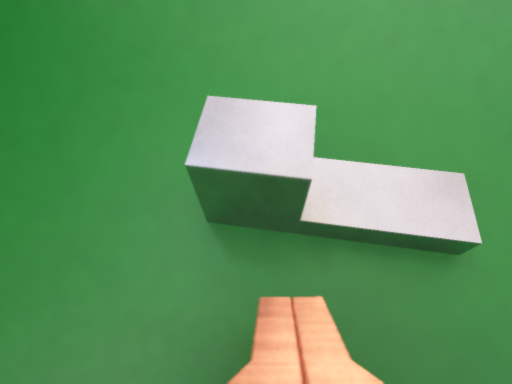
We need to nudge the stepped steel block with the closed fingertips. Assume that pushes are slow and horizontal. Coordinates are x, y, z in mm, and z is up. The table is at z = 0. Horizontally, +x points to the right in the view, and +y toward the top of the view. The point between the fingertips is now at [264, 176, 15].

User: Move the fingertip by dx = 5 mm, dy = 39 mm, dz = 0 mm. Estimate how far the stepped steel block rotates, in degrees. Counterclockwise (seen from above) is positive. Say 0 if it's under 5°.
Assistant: 0

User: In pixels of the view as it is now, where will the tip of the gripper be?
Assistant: [299, 201]

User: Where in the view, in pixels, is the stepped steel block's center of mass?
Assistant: [301, 182]

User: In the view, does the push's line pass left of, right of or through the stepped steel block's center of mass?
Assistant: Through it
